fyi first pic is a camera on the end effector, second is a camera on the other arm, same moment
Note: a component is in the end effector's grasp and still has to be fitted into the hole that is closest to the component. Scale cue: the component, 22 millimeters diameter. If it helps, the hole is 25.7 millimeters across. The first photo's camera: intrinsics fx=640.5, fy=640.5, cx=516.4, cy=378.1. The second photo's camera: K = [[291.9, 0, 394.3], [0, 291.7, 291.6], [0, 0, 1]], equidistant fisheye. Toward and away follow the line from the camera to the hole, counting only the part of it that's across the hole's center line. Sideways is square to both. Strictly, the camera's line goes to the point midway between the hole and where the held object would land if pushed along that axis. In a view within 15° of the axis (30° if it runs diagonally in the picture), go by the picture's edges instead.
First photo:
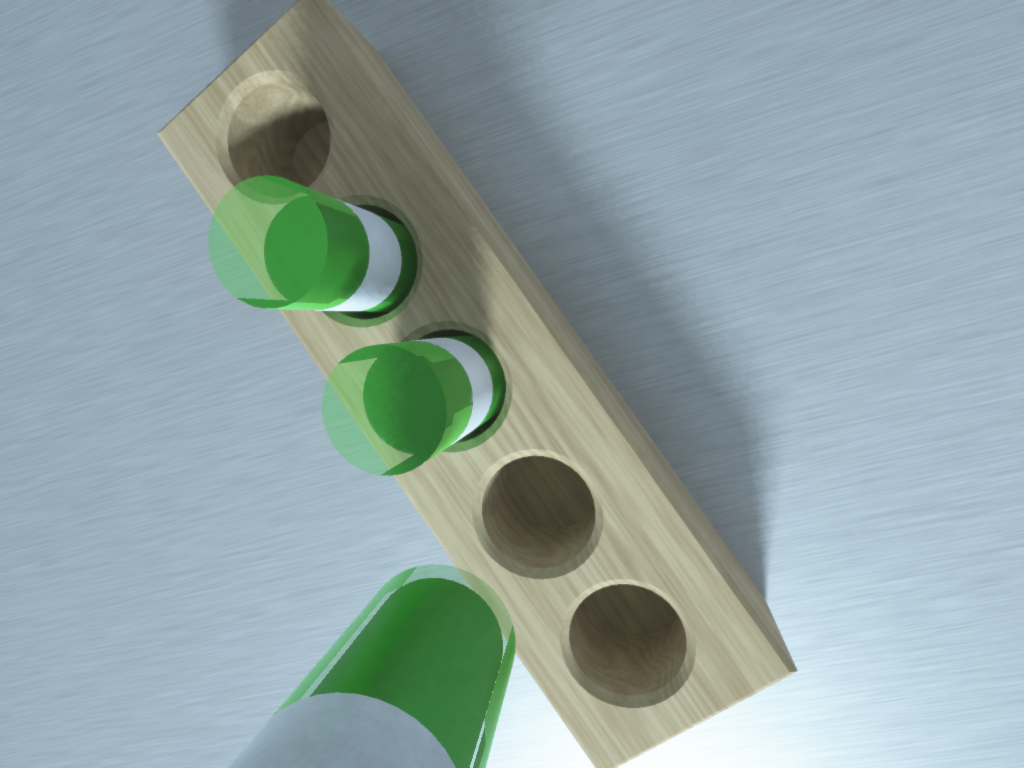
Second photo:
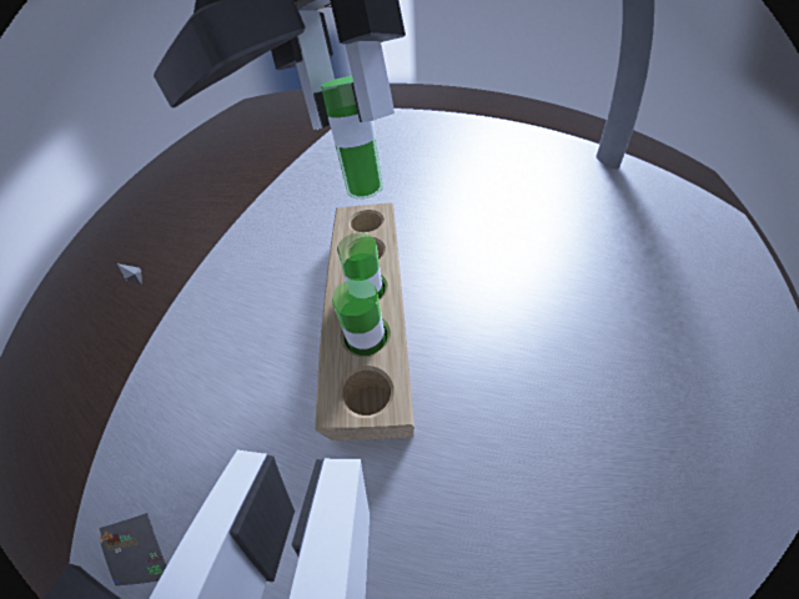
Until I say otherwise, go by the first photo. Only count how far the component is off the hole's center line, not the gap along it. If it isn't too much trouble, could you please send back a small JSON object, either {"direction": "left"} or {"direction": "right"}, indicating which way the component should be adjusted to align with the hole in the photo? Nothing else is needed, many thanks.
{"direction": "right"}
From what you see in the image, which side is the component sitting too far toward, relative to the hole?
The left
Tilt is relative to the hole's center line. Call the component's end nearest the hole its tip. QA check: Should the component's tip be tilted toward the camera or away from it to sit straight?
The tip should be tilted 2° toward the camera.
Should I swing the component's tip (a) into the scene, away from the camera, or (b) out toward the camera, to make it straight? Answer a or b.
b
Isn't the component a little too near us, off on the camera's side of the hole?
No
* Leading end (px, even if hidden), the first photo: (440,636)
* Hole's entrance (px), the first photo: (536,514)
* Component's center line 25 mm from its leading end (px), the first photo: (381,749)
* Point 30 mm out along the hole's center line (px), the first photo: (509,566)
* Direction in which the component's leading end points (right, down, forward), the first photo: [0.13, -0.07, 0.99]
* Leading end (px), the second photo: (365,189)
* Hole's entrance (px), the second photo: (365,250)
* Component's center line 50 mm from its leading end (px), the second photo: (349,110)
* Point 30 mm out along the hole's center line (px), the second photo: (359,217)
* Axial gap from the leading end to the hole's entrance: 52 mm
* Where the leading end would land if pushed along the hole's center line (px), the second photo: (373,250)
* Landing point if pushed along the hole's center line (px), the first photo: (510,523)
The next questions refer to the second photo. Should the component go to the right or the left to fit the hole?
It should go to the left.
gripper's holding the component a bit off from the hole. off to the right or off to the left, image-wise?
to the right
